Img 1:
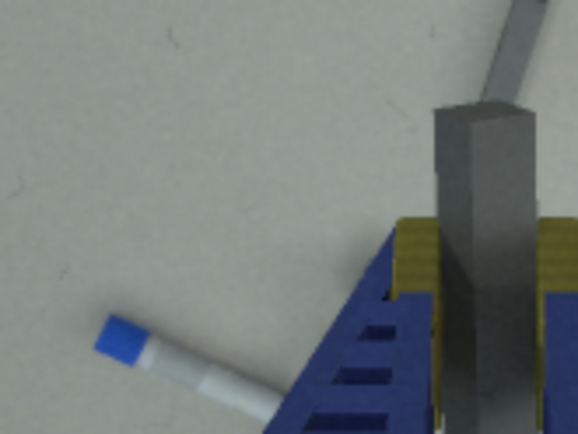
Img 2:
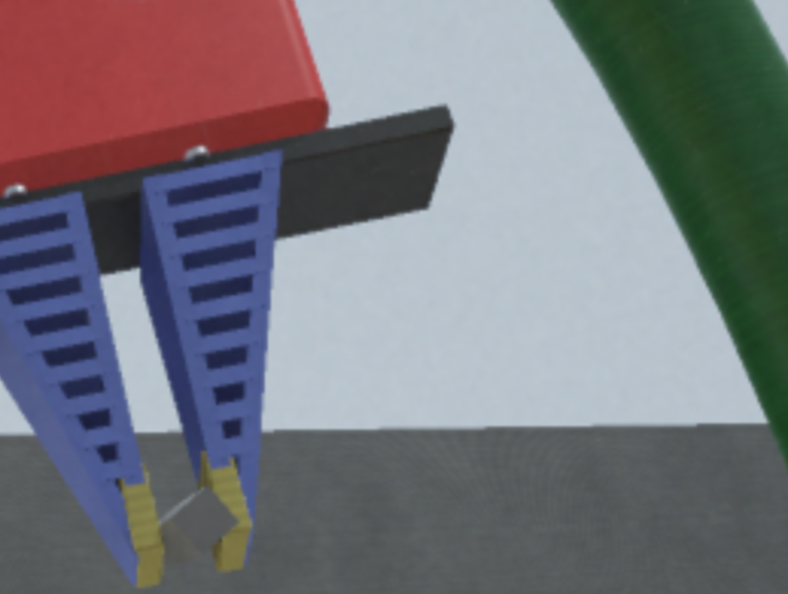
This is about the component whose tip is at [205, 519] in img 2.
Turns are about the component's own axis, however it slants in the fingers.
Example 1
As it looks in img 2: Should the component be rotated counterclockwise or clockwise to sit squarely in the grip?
clockwise
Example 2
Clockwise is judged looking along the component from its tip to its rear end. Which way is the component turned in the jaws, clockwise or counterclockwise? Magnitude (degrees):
31° counterclockwise
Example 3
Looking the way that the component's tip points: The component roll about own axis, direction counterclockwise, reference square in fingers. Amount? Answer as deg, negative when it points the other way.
-31
